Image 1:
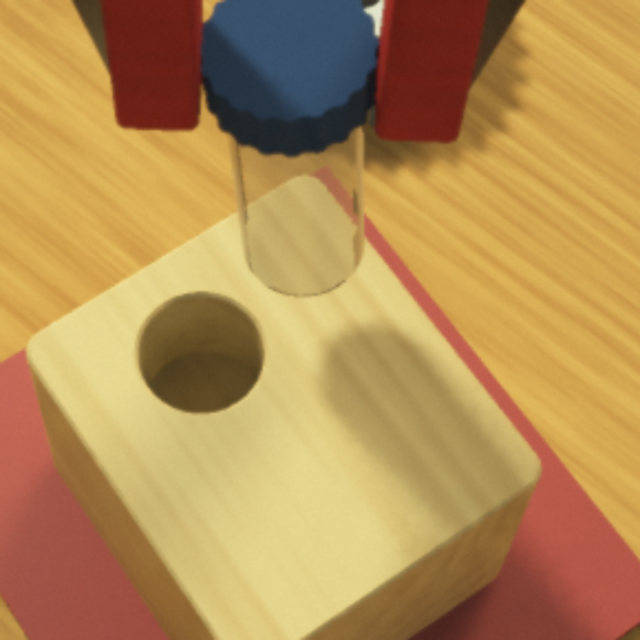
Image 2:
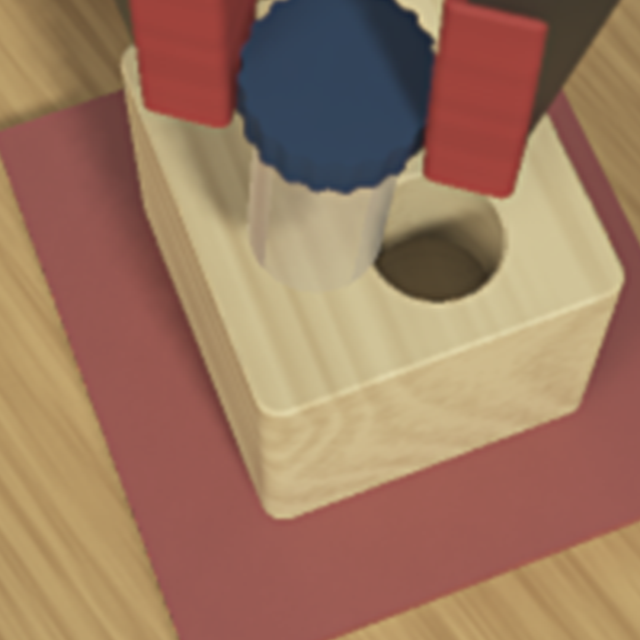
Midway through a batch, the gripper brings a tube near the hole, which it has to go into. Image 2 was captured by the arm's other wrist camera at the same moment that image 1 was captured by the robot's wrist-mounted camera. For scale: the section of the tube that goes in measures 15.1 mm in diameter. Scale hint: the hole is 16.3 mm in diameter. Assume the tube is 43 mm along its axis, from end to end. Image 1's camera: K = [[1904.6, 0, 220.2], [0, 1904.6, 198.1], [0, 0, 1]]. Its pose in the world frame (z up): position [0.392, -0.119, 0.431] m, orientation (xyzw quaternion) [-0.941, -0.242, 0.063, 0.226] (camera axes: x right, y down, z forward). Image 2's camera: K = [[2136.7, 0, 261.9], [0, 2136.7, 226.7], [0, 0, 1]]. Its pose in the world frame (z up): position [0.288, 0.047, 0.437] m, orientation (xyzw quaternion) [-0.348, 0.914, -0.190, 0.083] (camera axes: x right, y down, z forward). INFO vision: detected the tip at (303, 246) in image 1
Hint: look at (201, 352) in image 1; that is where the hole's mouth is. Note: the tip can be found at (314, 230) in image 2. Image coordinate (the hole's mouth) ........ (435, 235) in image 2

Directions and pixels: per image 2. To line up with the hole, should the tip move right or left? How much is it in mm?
14 mm right

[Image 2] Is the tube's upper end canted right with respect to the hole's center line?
Yes

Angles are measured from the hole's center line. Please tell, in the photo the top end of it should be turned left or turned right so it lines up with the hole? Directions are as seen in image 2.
left

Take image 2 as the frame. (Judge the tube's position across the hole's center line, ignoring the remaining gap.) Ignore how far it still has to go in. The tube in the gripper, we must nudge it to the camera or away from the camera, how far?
Away from the camera, 7 mm.

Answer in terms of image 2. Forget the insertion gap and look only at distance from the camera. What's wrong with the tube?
Too close to the camera.

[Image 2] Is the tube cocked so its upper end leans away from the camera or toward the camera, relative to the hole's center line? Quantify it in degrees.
4° toward

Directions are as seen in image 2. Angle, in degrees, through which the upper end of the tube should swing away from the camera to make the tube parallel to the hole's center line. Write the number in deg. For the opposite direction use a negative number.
+4
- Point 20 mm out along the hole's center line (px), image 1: (197, 287)
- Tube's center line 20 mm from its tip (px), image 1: (297, 161)
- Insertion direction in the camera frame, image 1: [0.01, 0.46, 0.89]
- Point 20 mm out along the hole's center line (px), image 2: (446, 162)
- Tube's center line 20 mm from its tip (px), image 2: (325, 164)
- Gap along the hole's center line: 14 mm
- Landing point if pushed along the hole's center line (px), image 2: (314, 278)
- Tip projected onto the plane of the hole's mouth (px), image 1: (300, 292)

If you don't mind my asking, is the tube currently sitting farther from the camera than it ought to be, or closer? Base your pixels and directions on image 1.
farther
